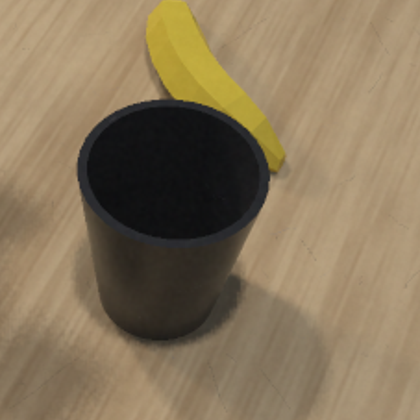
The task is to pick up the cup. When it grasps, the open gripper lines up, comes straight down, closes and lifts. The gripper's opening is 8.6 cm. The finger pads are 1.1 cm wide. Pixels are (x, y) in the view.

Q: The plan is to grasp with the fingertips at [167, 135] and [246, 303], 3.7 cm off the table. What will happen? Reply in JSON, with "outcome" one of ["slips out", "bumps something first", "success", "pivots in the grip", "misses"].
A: {"outcome": "success"}
